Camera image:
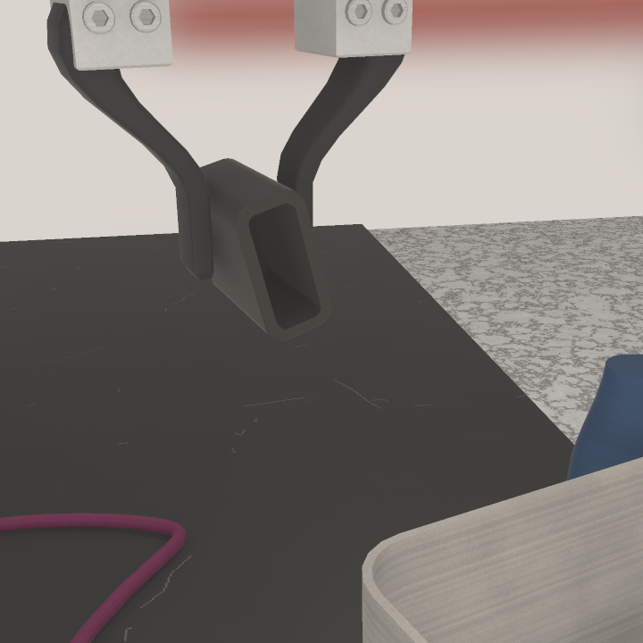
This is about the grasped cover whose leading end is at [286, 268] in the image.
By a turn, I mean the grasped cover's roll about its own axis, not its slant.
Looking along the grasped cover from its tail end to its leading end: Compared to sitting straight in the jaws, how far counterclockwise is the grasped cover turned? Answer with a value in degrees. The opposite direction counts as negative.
-14
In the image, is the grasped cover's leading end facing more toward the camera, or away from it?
Toward
